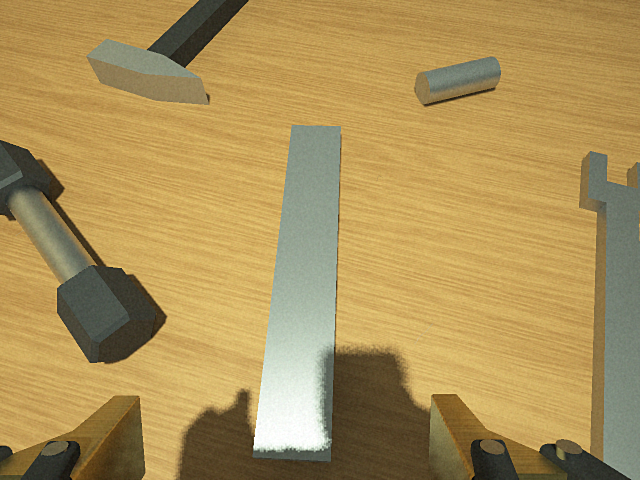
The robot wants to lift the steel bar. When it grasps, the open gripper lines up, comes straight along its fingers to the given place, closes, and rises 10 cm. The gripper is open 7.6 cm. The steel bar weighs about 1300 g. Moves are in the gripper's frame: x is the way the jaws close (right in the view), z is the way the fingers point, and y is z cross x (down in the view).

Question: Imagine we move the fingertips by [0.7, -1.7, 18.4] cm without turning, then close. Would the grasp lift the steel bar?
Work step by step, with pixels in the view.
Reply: Open fingertips: [263, 249] and [371, 248]
Their height above the table: 1.2 cm
Way in: clear.
The fingers overlap it by 1.4 cm from their tips.
Width at the pads: 4.2 cm
Once gripped, the pads press on it head-on.
Weight: about 1300 g
Center of mass: [307, 259]
The pads can hold that.
Answer: Yes.
